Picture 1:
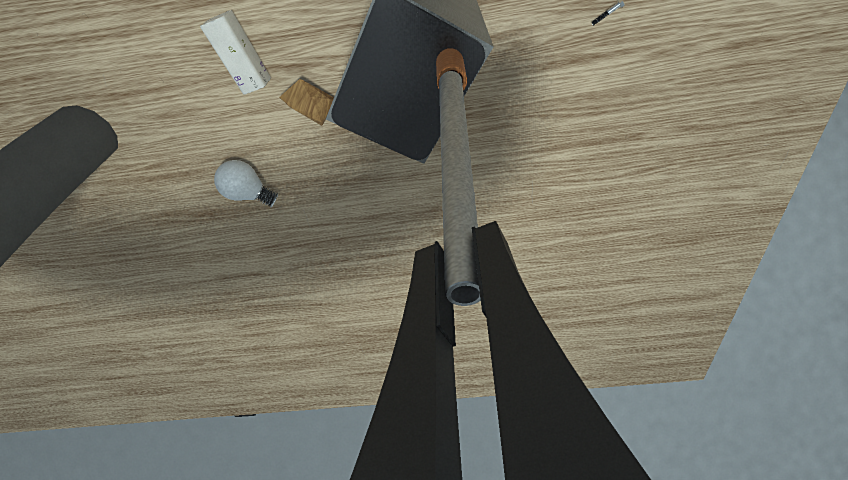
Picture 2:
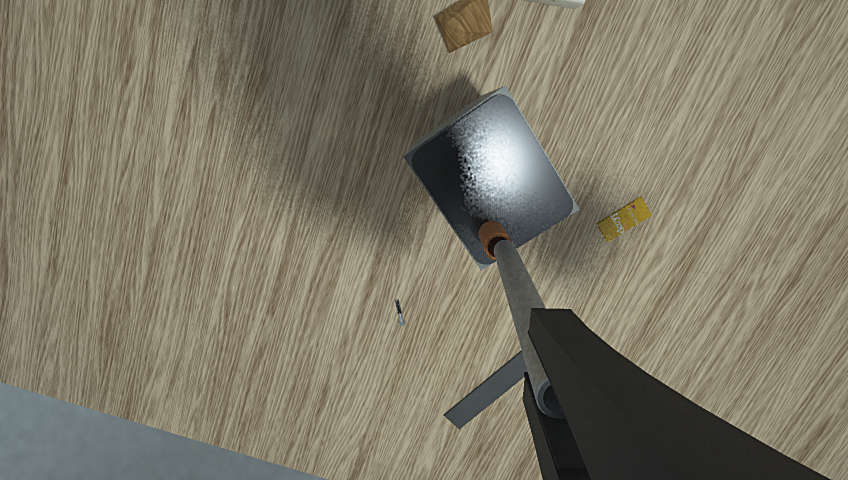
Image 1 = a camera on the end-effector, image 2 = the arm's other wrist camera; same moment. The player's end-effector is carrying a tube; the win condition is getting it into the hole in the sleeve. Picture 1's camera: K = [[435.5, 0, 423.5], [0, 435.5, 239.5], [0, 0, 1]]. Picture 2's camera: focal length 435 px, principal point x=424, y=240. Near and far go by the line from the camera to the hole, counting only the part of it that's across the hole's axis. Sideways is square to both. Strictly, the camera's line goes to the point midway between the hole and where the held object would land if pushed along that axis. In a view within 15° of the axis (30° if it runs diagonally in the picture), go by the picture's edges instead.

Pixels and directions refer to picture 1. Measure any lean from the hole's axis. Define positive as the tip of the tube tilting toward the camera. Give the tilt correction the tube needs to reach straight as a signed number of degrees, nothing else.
-4
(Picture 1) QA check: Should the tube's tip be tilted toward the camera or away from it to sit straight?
The tip should be tilted 4° away from the camera.
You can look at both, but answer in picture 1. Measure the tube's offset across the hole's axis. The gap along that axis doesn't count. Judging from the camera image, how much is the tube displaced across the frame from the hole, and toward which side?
1 mm toward the left
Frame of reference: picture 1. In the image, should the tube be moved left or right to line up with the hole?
Right
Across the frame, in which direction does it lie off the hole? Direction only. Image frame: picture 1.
left
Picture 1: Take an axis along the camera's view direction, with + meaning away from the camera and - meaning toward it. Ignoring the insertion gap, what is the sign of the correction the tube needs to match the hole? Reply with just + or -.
+
